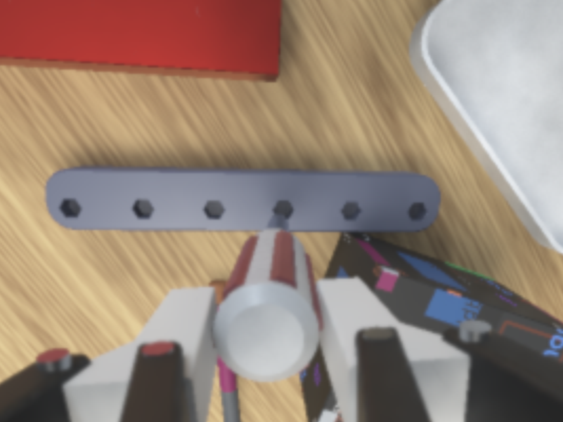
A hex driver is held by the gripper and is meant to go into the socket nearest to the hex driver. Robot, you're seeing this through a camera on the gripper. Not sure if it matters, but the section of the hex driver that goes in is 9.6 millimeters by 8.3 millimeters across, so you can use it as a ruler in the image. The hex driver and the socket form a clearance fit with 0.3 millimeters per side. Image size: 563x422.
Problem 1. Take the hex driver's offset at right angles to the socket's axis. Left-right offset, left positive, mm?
3.2 mm
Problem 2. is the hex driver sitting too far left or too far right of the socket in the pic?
too far left
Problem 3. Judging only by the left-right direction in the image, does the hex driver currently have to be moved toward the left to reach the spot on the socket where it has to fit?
No
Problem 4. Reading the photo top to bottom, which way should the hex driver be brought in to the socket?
Toward the top
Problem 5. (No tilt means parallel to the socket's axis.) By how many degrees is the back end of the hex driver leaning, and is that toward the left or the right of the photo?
4°, toward the left.
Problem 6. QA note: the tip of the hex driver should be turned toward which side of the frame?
Left
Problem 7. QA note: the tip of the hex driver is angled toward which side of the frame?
Right
